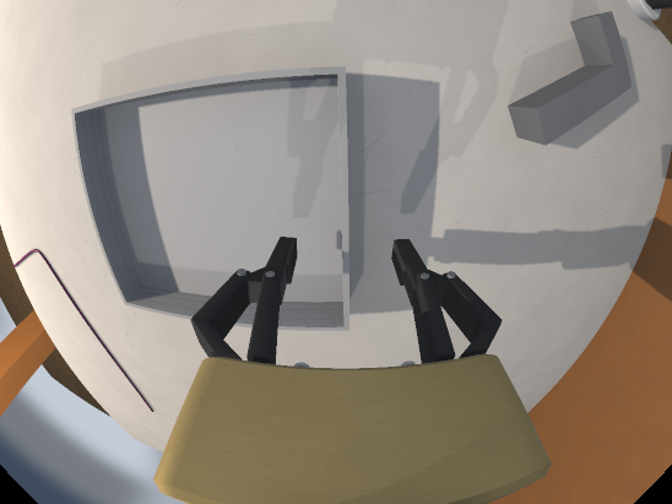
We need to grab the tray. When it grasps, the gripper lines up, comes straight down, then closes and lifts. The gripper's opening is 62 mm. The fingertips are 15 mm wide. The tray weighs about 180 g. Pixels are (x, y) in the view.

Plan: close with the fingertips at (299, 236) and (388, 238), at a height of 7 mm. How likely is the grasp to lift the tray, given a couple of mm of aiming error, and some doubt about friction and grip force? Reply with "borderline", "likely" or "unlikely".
likely
